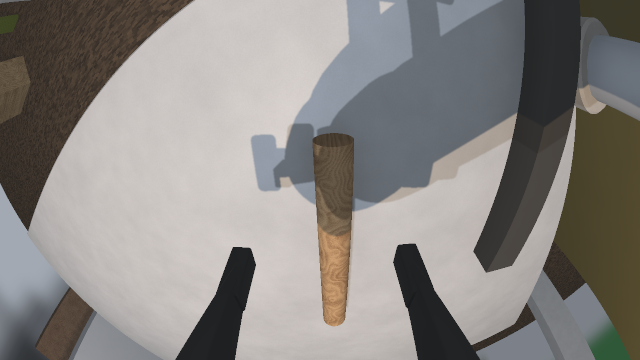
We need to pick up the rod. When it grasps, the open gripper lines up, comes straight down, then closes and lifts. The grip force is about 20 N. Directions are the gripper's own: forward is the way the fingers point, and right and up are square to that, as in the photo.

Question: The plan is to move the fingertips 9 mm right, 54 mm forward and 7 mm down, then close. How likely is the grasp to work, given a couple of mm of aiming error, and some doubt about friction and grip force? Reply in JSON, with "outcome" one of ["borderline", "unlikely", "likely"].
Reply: {"outcome": "likely"}

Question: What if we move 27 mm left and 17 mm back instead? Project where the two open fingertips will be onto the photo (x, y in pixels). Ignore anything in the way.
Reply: (196, 277) and (344, 284)

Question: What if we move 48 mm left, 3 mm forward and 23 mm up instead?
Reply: (161, 214) and (292, 217)

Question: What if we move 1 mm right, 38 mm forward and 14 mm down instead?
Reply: (271, 229) and (378, 227)

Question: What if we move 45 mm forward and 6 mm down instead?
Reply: (270, 212) and (376, 210)

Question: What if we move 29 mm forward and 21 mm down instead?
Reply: (269, 245) and (378, 243)

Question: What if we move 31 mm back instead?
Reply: (240, 309) and (410, 306)

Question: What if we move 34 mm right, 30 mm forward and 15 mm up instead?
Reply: (320, 197) and (438, 193)

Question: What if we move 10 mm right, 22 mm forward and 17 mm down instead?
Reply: (283, 250) and (397, 246)
